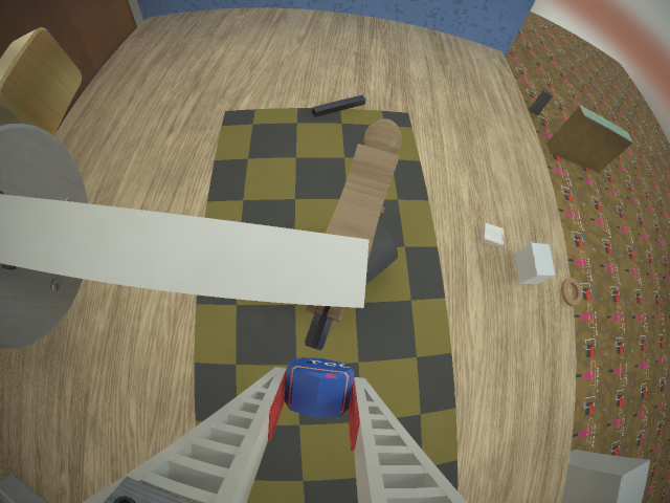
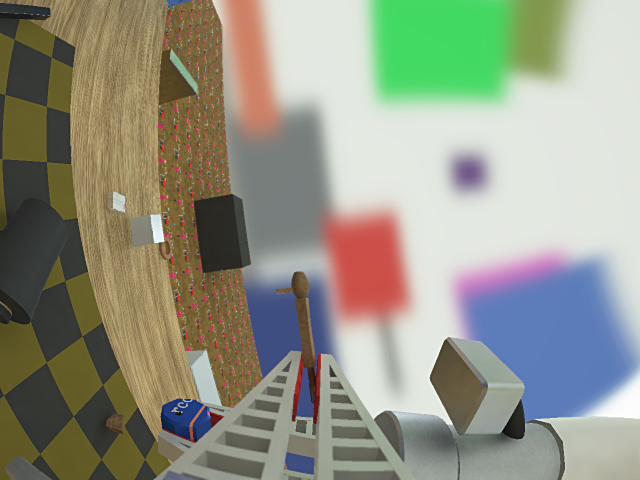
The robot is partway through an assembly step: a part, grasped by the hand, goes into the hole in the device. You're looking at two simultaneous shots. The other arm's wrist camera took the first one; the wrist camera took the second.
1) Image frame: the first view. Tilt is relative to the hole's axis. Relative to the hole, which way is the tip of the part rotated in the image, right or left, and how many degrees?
Left, 12 degrees
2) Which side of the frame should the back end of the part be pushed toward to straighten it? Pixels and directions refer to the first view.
Left
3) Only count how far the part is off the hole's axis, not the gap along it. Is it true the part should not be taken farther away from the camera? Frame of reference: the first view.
No
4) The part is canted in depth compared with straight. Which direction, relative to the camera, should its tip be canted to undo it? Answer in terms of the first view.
Away from the camera
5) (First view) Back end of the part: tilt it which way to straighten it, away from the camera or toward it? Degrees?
Toward the camera, 13°
